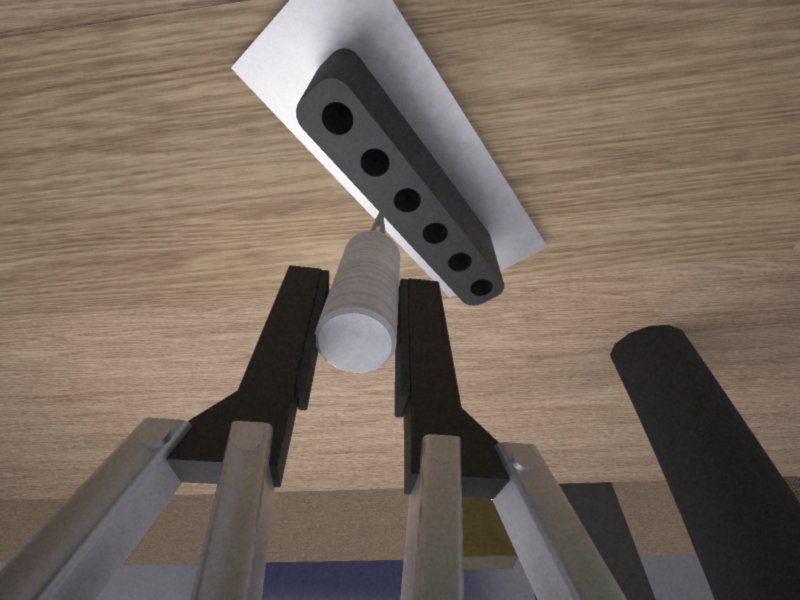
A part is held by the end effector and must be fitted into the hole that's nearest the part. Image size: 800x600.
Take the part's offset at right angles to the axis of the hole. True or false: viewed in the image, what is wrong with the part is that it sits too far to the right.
True
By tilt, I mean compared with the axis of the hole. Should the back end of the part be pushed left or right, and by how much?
Right, 3°
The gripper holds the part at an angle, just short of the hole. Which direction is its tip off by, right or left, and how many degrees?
Right, 3 degrees
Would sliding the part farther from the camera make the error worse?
Yes
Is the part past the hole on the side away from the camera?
Yes
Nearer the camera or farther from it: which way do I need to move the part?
Nearer the camera.
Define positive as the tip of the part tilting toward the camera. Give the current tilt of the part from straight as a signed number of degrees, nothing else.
-13
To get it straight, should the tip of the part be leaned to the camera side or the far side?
Lean it 13° to the camera side.
